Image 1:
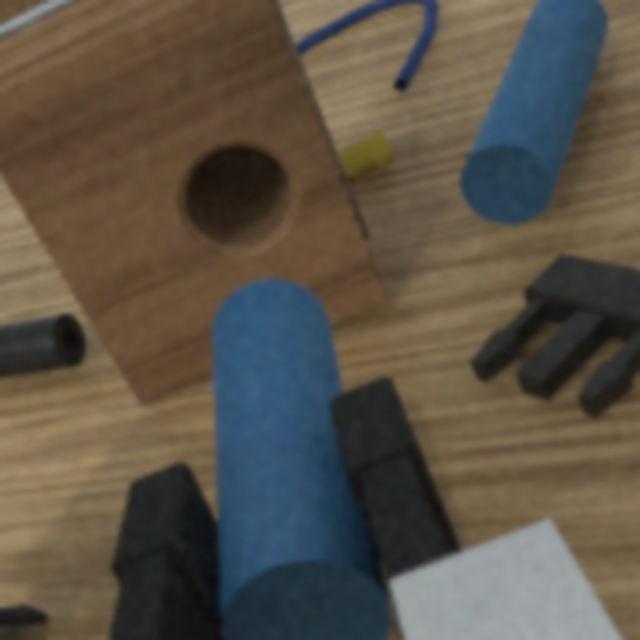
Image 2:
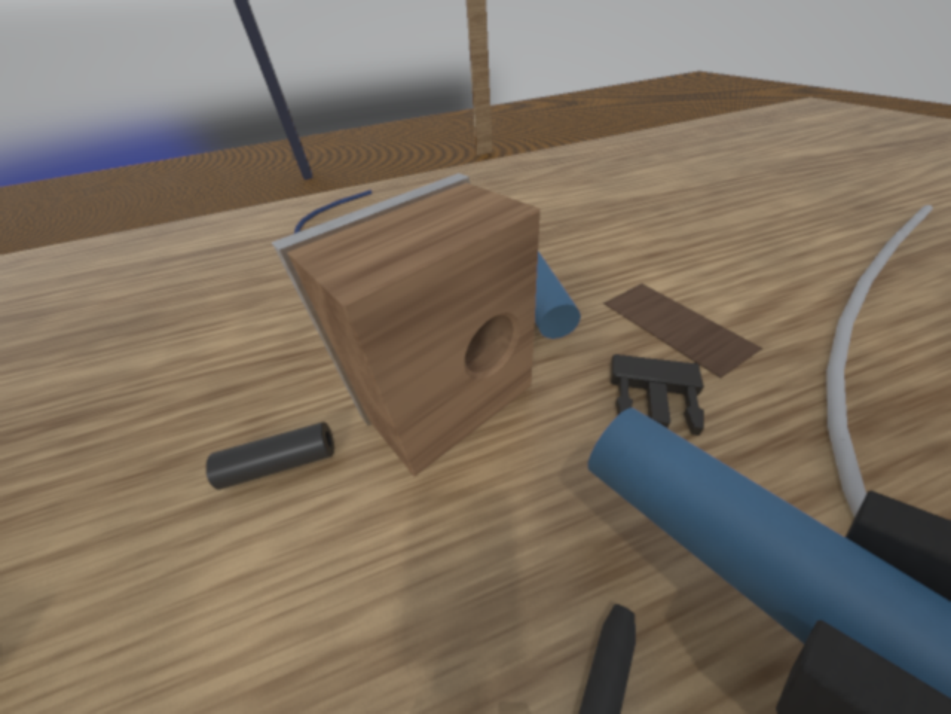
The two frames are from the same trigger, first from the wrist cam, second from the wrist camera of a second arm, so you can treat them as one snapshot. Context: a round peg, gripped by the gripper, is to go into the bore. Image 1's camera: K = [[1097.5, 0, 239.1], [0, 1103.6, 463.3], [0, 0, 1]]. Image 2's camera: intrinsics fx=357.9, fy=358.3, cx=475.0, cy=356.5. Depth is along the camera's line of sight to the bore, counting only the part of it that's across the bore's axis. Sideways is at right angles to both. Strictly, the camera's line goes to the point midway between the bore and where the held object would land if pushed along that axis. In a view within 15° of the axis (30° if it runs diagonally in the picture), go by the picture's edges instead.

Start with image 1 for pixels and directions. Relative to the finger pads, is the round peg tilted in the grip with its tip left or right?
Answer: Right

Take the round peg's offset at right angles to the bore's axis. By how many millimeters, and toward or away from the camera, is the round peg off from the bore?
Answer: 3.5 mm away from the camera.

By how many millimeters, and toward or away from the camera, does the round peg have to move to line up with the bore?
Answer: 3.5 mm toward the camera.

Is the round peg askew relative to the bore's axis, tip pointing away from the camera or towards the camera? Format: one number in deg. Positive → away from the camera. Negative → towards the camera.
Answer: 4

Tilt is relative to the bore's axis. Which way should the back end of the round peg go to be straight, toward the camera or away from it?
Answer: Away from the camera, by 4°.

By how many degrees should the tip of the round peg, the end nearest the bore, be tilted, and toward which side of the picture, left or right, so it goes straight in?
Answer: 3° to the left

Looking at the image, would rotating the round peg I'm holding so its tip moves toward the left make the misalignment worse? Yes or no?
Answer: No
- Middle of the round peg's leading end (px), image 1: (270, 333)
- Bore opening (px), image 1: (239, 200)
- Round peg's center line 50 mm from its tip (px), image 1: (288, 478)
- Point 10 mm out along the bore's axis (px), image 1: (243, 219)
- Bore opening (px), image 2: (493, 347)
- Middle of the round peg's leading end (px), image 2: (612, 440)
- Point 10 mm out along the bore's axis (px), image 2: (511, 360)
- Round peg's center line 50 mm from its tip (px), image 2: (804, 575)
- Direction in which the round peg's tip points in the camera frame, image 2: [-0.62, -0.46, 0.63]
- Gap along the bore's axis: 54.8 mm
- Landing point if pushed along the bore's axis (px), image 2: (493, 353)
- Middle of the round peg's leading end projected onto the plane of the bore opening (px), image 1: (244, 213)

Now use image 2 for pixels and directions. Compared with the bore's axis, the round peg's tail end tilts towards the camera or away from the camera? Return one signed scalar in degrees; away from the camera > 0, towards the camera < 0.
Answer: -4

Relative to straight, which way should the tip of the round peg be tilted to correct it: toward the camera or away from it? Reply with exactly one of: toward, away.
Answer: toward
